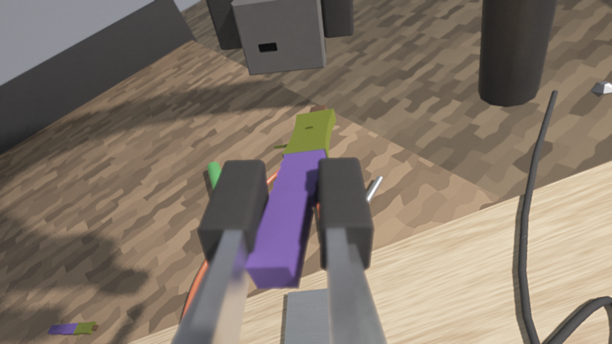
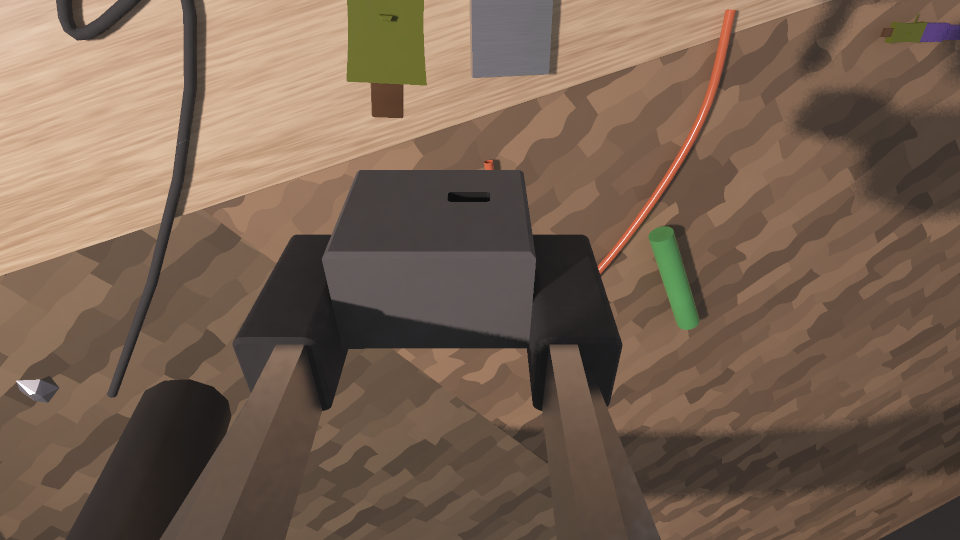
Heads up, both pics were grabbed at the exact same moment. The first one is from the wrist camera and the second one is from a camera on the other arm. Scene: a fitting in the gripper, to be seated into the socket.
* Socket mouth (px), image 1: (267, 47)
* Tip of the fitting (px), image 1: (318, 108)
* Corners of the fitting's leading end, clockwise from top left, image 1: (310, 107), (325, 104), (326, 109), (312, 112)
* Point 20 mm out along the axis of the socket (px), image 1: (256, 74)
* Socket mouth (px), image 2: (468, 196)
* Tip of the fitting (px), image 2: (387, 115)
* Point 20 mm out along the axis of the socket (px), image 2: (466, 45)
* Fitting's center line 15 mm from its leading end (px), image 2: (386, 18)
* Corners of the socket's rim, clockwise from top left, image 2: (448, 191), (489, 191), (490, 201), (447, 201)
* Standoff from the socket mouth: 4 mm
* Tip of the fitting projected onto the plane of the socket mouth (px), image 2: (389, 135)
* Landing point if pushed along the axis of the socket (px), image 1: (319, 103)
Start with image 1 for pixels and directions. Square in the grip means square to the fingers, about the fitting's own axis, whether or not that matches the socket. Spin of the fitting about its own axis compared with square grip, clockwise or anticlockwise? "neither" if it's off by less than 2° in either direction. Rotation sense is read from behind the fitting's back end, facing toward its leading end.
Anticlockwise
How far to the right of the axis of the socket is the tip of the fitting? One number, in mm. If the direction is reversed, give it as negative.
20
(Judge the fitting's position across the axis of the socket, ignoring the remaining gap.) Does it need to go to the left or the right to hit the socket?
left
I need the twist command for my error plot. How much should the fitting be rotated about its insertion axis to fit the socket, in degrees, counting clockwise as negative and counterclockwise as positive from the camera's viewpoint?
-7.7°
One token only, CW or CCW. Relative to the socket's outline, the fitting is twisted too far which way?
CCW
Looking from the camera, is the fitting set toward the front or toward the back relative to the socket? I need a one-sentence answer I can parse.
It is set toward the back.
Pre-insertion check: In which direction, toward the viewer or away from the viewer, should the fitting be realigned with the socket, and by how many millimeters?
Toward the viewer, 15 mm
